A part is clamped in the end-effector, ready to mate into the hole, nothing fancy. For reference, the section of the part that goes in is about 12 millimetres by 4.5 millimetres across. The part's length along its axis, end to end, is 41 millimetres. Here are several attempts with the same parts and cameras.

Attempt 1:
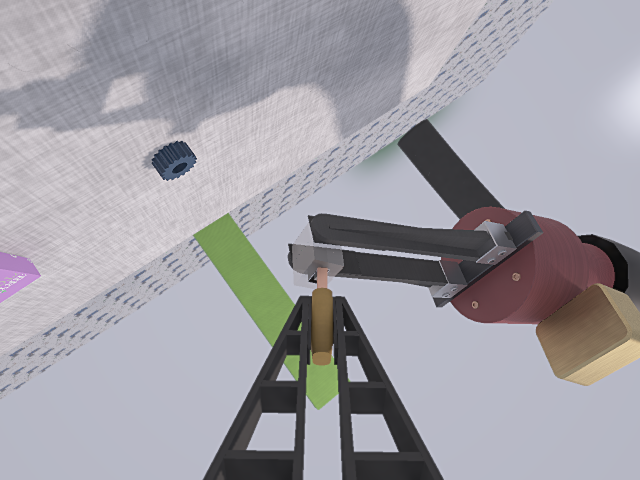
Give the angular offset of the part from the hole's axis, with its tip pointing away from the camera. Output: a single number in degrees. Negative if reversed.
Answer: 0
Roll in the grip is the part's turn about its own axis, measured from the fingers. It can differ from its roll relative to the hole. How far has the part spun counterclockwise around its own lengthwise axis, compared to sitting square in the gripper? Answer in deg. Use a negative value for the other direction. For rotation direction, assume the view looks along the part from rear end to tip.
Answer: 0
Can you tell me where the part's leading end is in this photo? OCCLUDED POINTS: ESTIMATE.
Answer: [322, 274]
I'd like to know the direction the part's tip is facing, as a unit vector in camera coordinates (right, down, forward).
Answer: [0.01, -0.79, 0.61]

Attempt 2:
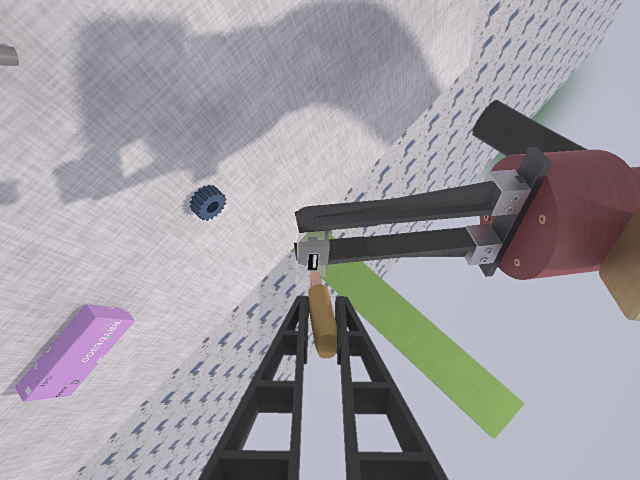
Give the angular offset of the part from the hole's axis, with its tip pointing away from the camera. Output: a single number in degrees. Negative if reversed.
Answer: +11
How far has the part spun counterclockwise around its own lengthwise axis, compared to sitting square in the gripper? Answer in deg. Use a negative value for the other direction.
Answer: +1
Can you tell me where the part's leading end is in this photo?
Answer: [314, 281]
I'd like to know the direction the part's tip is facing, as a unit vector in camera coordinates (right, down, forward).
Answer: [-0.13, -0.55, 0.82]

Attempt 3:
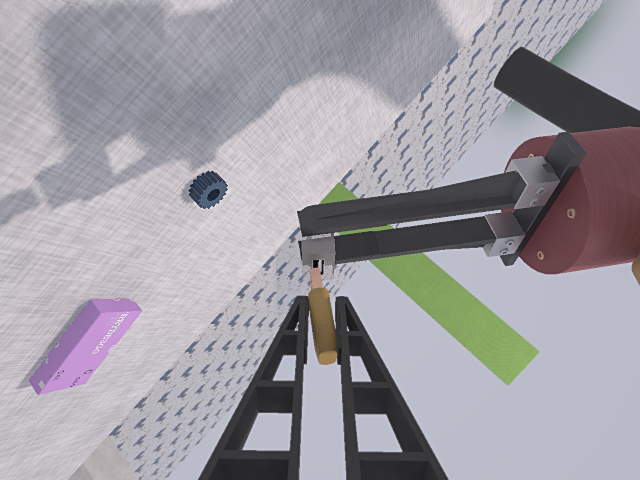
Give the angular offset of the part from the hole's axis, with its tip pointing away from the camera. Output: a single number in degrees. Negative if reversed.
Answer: 0
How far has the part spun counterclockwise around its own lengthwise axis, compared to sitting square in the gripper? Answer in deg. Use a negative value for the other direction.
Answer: 0
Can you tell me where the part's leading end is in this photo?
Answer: [314, 274]
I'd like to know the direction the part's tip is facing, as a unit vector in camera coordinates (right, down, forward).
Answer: [-0.14, -0.78, 0.61]
